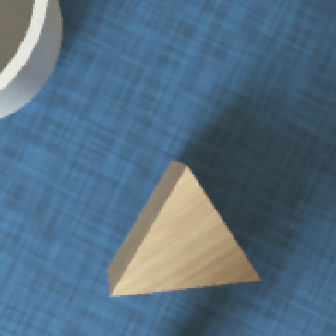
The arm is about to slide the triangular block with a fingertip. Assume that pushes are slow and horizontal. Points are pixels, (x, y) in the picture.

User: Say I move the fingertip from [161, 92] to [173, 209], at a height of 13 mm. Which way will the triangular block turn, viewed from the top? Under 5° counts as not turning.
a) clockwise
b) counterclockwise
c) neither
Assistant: a
